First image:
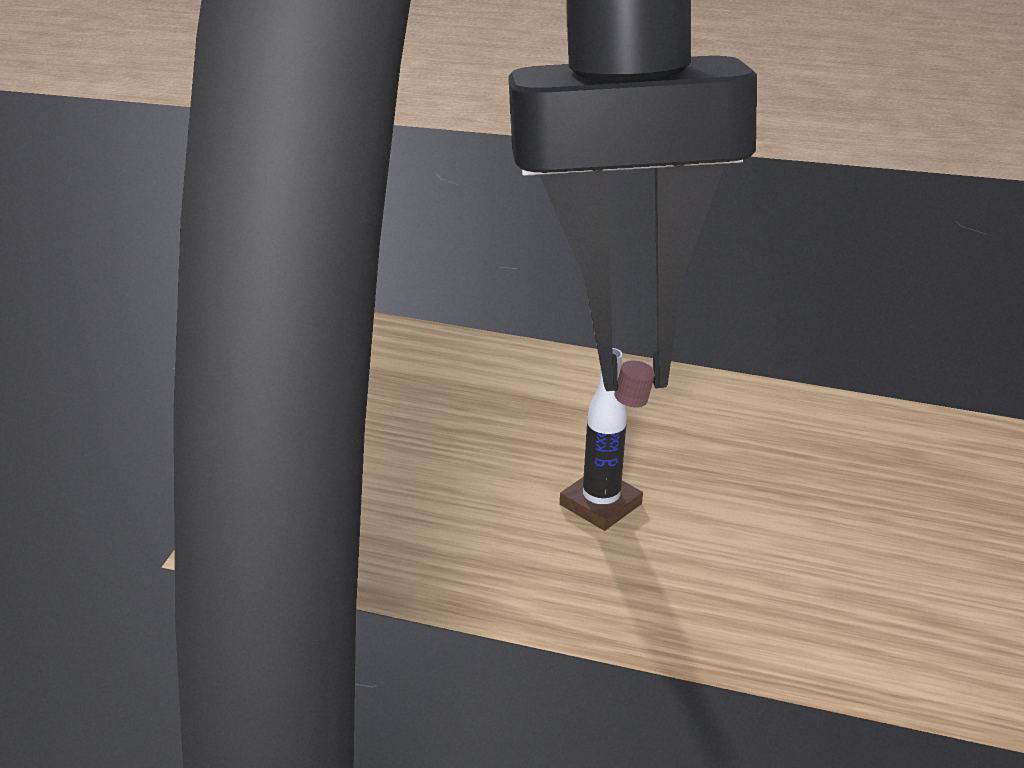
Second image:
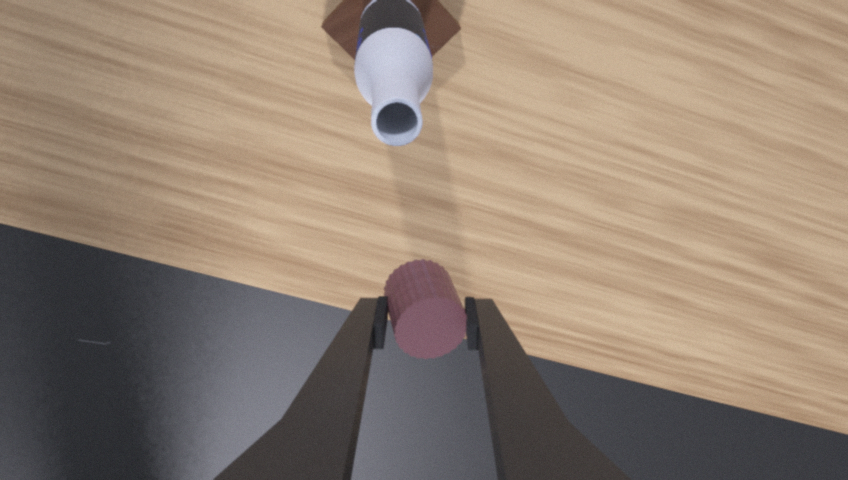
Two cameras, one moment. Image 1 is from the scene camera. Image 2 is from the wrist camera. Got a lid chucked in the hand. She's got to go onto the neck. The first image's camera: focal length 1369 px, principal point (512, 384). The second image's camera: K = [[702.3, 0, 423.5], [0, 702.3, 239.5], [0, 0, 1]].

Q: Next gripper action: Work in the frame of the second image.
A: Swing the lid's rear end 8° left, pivoting on its leading end. Move the lid 1.9 mm left and 39.8 mm to the near side. Then push it straight on.
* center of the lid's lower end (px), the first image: (631, 397)
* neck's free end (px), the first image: (611, 353)
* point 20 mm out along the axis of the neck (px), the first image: (614, 318)
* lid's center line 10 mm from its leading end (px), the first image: (635, 379)
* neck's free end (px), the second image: (396, 122)
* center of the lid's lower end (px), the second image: (417, 288)
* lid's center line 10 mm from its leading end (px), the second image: (426, 314)
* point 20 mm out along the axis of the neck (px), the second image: (399, 160)
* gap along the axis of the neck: 1.3 mm
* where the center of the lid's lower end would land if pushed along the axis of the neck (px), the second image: (417, 285)
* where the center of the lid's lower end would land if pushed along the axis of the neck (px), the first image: (630, 399)
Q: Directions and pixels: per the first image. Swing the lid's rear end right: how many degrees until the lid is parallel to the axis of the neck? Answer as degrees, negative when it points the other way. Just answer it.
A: -8
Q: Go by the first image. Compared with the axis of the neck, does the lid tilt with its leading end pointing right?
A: no
